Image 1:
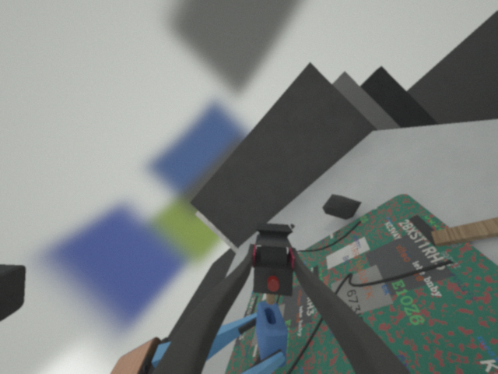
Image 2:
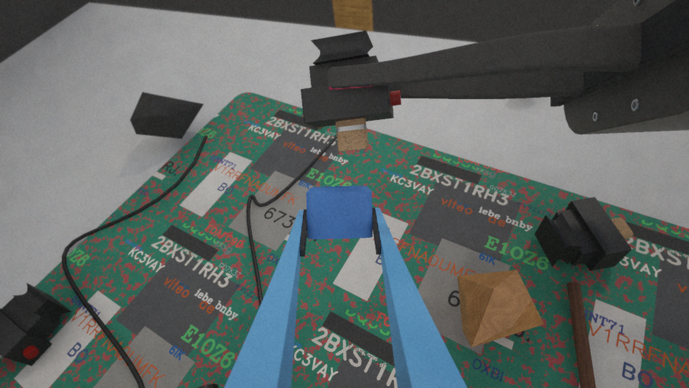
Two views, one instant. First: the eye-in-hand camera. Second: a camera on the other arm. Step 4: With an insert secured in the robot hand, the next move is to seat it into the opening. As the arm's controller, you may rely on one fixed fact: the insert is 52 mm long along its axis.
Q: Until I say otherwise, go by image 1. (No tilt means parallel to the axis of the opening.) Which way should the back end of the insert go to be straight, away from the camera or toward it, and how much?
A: Toward the camera, 4 degrees.
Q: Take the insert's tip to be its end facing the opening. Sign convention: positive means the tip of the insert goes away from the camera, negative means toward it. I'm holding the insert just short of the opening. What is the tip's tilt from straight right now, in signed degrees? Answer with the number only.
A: -4
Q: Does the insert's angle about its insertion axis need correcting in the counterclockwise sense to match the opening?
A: Yes.
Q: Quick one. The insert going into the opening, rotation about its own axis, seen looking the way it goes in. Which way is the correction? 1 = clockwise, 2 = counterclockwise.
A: 2
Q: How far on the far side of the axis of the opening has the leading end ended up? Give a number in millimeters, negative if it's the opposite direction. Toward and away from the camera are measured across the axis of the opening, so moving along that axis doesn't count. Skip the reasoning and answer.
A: -7
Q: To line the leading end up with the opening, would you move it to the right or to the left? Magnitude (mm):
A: 1 mm right
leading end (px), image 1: (270, 298)
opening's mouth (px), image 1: (270, 315)
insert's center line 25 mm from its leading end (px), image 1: (271, 263)
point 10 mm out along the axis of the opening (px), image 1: (271, 302)
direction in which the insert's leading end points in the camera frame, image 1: [-0.05, 1.00, -0.04]
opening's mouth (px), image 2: (340, 186)
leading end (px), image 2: (353, 150)
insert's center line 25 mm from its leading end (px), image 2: (348, 99)
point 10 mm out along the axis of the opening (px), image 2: (340, 167)
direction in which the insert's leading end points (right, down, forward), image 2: [0.09, 0.99, 0.06]
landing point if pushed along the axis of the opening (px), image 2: (354, 186)
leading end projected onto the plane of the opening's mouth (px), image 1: (268, 322)
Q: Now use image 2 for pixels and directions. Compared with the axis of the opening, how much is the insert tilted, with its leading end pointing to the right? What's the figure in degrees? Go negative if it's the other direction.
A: +4
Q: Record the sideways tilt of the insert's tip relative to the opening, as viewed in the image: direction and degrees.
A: Right, 4°
